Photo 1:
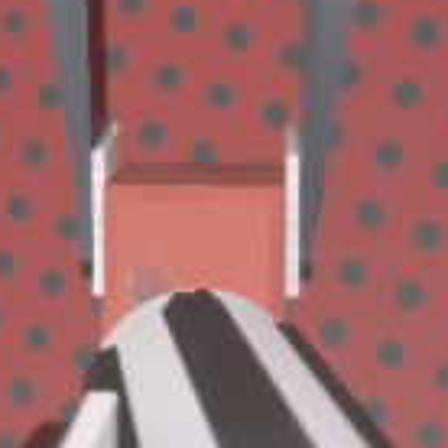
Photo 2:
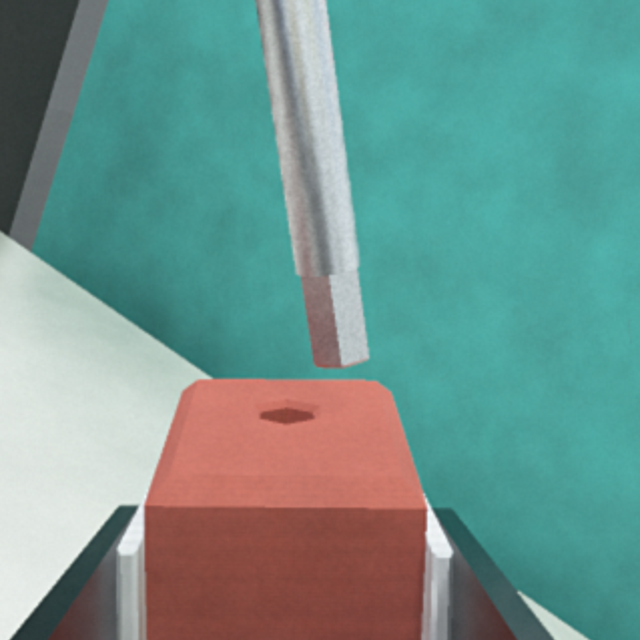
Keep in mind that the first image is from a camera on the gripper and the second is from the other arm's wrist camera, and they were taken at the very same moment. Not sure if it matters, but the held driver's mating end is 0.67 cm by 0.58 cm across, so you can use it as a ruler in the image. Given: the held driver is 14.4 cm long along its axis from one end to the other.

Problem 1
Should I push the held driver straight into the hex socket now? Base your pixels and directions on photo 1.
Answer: Not yet. Swing the held driver's rear end 9° to the left, pivoting on its tip. Shift the held driver 6 mm to the right and 9 mm toward the bottom of the picture. Then push it straight in.
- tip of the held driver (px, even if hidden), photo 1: (148, 280)
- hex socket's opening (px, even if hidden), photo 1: (192, 331)
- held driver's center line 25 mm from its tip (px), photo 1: (162, 311)
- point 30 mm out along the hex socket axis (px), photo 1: (177, 381)
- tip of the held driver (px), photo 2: (341, 360)
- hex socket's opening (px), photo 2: (286, 411)
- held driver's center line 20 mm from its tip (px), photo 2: (314, 171)
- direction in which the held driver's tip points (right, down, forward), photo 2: [0.15, 0.95, 0.28]
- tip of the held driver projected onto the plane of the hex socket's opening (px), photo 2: (339, 440)
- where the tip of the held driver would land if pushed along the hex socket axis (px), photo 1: (154, 268)
